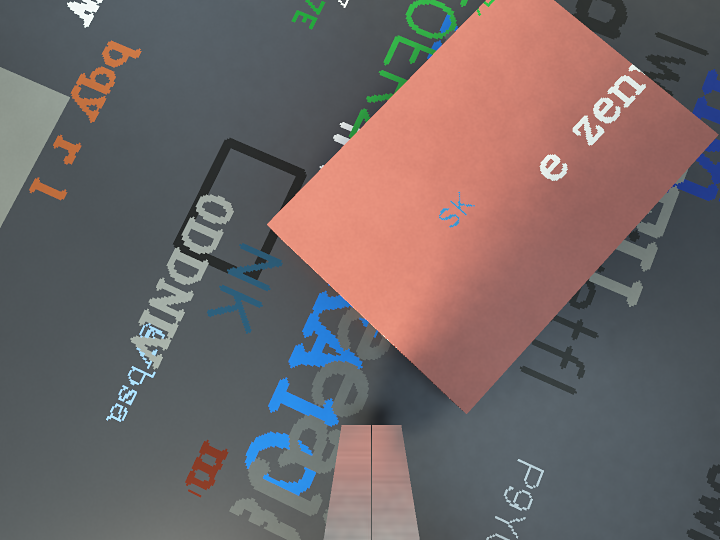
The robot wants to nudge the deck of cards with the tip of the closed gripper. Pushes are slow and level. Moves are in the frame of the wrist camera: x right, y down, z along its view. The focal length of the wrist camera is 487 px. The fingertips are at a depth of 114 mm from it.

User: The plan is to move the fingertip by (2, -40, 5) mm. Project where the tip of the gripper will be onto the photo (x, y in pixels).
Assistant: (380, 276)

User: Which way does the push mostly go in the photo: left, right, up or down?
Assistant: up

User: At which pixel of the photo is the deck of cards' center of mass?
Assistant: (484, 190)

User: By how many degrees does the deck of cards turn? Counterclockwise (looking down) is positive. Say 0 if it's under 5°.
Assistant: -12

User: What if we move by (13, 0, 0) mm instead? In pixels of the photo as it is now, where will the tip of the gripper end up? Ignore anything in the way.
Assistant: (425, 447)
